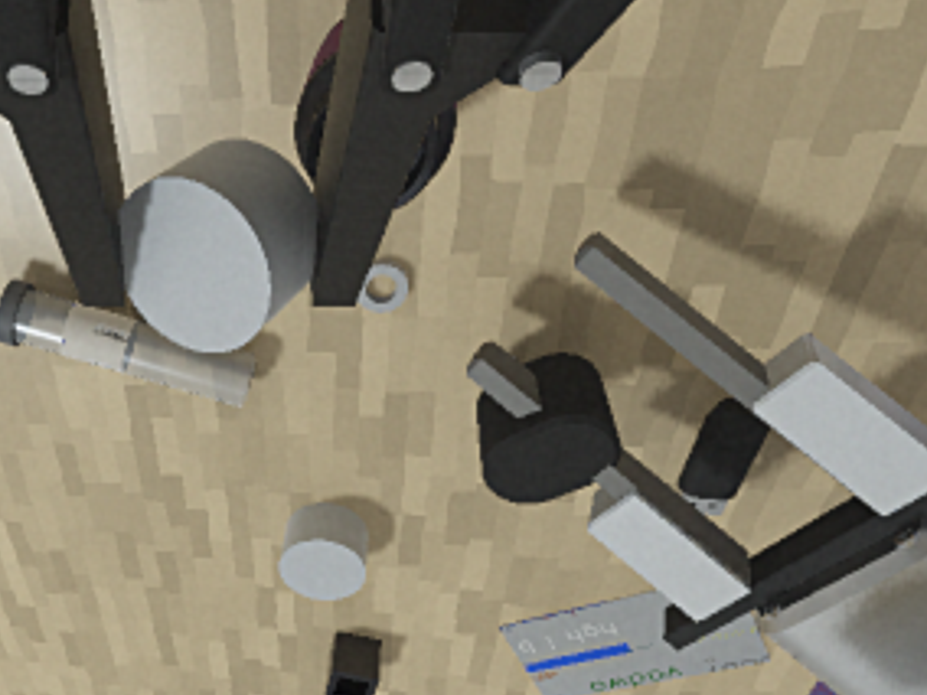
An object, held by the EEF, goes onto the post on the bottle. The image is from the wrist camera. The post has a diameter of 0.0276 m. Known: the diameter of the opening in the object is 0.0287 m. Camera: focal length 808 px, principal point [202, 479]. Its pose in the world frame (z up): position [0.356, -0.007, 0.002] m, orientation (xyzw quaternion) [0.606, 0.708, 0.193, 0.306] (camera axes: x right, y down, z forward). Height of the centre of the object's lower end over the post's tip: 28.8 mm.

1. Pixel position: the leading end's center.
[246, 225]
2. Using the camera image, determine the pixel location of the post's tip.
[370, 153]
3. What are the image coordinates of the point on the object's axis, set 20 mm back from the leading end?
[191, 268]
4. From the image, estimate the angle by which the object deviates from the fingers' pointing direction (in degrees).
64°
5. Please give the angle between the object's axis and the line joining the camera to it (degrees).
37°
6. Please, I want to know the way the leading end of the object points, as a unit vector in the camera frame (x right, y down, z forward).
[0.52, -0.58, 0.63]
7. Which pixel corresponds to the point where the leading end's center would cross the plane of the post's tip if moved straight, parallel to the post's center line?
[267, 170]
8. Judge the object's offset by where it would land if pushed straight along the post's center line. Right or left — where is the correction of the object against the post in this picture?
Right
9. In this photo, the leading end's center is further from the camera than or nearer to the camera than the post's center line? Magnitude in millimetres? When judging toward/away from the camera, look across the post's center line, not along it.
further, 8.6 mm
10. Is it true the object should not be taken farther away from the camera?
Yes
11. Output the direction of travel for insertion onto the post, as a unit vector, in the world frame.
[0.00, 0.00, -1.00]
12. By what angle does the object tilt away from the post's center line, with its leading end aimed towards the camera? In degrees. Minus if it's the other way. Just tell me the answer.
5
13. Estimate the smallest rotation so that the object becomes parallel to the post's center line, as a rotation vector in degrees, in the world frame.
[-20, -3, 0]
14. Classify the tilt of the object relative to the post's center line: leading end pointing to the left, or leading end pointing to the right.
right
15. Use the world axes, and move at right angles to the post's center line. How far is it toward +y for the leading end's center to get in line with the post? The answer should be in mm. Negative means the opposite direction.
20.9
